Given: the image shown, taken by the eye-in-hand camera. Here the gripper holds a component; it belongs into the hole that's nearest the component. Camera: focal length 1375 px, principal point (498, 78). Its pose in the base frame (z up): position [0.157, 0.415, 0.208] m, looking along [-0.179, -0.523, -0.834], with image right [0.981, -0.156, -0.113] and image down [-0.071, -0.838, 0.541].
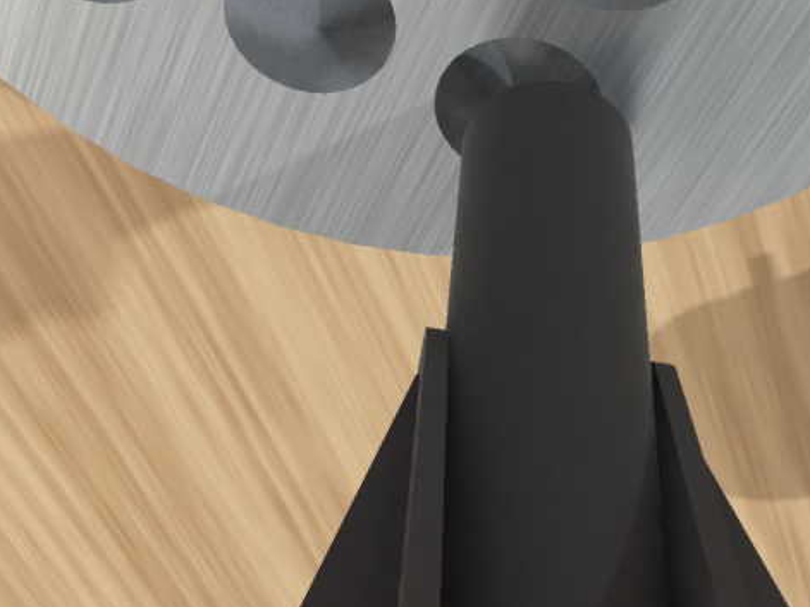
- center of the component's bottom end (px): (547, 150)
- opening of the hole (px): (519, 110)
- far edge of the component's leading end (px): (536, 215)
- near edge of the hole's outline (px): (529, 38)
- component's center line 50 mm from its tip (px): (545, 422)
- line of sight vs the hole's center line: 35°
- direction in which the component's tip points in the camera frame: [0.03, -0.56, 0.83]
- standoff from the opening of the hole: 5 mm
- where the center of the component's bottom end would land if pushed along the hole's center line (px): (550, 130)
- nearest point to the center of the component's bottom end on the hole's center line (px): (515, 130)

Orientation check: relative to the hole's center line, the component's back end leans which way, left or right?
right

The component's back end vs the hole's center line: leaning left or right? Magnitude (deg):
right, 5°

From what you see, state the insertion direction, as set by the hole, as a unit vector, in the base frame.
[0.00, 0.00, -1.00]

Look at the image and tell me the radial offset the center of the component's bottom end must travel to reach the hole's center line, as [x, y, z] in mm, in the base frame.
[-4.0, 3.9, 0.0]

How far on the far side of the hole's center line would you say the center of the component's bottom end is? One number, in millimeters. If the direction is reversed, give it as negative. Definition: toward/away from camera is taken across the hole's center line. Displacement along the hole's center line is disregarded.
3

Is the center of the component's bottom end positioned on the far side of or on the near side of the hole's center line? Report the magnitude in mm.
far side, 3 mm

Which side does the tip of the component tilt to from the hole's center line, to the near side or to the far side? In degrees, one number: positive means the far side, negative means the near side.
-1
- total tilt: 5°
